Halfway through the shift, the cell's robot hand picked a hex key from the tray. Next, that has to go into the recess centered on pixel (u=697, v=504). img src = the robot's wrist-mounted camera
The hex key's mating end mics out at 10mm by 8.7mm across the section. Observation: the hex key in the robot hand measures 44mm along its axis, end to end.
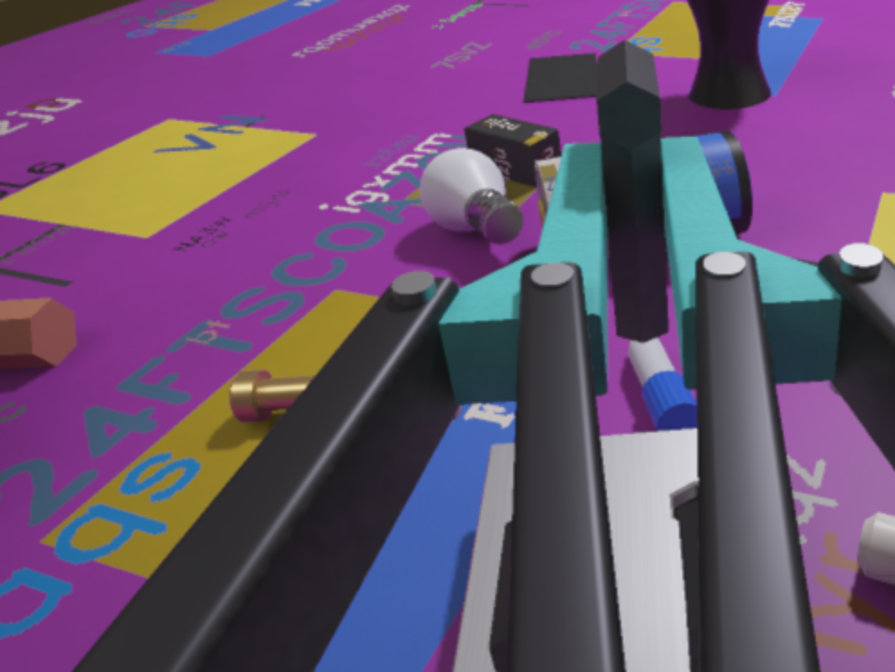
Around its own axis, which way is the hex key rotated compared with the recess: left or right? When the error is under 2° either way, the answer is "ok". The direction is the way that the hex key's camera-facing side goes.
ok

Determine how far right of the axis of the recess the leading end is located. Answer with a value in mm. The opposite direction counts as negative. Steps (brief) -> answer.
Leading end at [642, 328], recess at [697, 504]
Gap along the axis ≈ 38.5 mm
Pushed straight in, it lands at [655, 491]
Its miss has a component of 40.8 px left
Scale that way ≈ 5.32 px/mm
Offset = 40.8 / 5.32 = 7.7 mm
Final answer: -7.7

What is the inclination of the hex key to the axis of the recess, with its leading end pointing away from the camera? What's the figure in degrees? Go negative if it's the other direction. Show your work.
If it were straight, the hex key would be seen about 54° from end-on
It's seen about 54° from end-on
Its top leans 54 - 54 = 0°
Final answer: 0

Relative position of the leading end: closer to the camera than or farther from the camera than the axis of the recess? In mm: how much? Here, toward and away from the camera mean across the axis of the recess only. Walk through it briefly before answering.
Leading end at [642, 328], recess at [697, 504]
Gap along the axis ≈ 38.5 mm
Pushed straight in, it lands at [655, 491]
Its miss has a component of 15.4 px farther from the camera
Scale that way ≈ 4.1 px/mm
Offset = 15.4 / 4.1 = 3.8 mm
Final answer: farther, 3.8 mm
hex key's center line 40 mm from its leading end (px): [628, 99]
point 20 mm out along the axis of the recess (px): [693, 423]
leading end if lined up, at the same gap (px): [689, 338]
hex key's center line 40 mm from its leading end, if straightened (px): [623, 100]
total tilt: 1°
